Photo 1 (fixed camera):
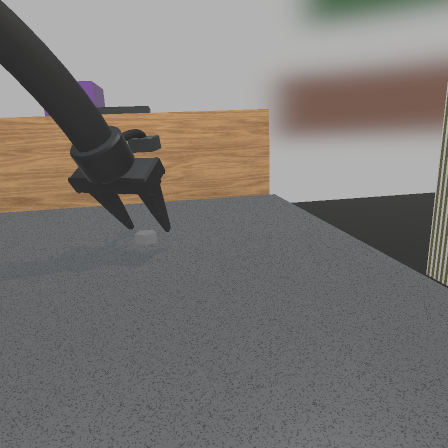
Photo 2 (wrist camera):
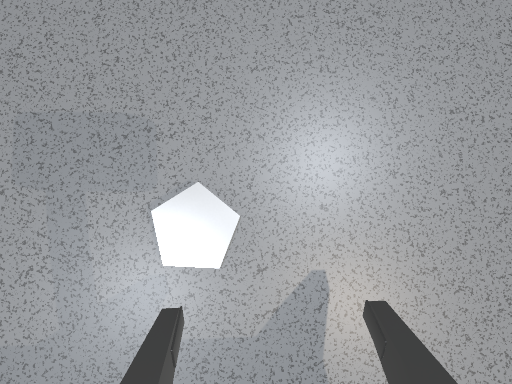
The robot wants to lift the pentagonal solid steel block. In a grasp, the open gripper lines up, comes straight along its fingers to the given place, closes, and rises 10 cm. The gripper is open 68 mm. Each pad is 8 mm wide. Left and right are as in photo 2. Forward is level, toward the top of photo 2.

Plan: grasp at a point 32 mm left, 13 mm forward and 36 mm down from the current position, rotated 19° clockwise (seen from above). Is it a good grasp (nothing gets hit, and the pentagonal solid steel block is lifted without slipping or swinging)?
No.
